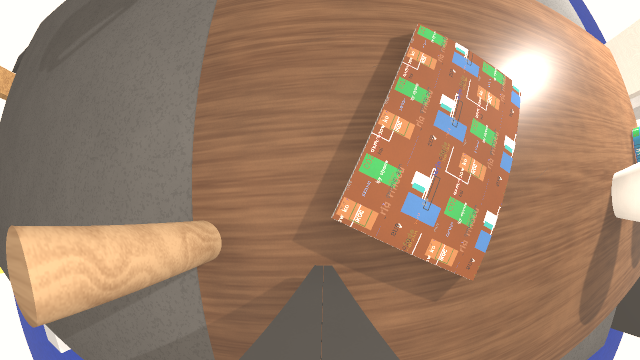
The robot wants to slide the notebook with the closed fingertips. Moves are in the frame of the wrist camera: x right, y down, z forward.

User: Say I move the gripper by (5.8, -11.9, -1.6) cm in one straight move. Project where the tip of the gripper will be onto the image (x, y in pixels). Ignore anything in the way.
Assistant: (432, 44)

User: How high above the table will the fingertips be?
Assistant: 3.5 cm

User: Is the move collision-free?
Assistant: No.

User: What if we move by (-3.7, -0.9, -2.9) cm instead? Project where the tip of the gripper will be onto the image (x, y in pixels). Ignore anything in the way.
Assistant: (233, 274)

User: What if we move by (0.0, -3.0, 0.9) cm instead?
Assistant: (323, 212)

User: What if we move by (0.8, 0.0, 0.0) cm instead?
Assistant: (339, 271)
